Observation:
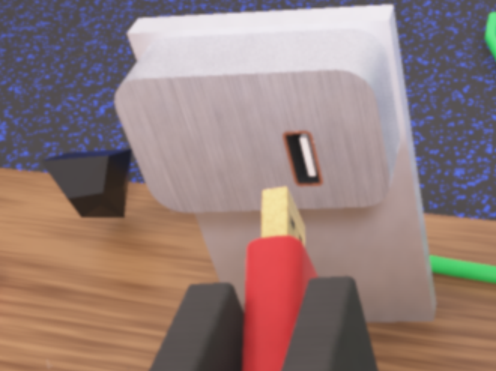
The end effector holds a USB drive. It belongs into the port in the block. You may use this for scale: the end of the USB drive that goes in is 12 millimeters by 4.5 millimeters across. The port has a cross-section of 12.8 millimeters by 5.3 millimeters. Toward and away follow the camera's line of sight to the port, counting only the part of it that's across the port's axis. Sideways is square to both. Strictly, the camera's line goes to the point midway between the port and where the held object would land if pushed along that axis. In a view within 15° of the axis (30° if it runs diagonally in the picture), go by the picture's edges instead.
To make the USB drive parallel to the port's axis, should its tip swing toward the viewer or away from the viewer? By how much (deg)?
Away, 10 deg
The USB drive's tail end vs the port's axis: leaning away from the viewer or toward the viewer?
Away
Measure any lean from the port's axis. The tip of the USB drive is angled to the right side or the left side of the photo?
It is angled to the left side.
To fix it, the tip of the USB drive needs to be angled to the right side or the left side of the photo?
It needs to be angled to the right side.
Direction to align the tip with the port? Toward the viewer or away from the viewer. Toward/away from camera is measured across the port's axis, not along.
Away
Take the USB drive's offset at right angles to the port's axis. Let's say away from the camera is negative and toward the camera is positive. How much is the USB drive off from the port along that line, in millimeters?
+13 mm
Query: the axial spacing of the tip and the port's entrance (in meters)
0.035 m
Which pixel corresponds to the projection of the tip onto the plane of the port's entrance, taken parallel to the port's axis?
[320, 111]
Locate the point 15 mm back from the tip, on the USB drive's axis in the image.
[284, 277]
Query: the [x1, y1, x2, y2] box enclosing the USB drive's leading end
[261, 185, 305, 231]
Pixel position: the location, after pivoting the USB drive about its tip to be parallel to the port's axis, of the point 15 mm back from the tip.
[265, 261]
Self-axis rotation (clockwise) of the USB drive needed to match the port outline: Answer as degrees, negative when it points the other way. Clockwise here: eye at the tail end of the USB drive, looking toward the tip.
2
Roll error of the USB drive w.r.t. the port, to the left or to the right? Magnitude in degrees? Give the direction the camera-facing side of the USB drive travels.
Left, 2 deg
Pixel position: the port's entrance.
[303, 159]
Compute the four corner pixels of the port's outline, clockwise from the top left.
[284, 134], [308, 133], [320, 183], [297, 184]
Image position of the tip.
[284, 209]
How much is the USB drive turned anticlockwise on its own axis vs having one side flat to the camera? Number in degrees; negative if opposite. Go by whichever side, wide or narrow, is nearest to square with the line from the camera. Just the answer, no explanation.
17
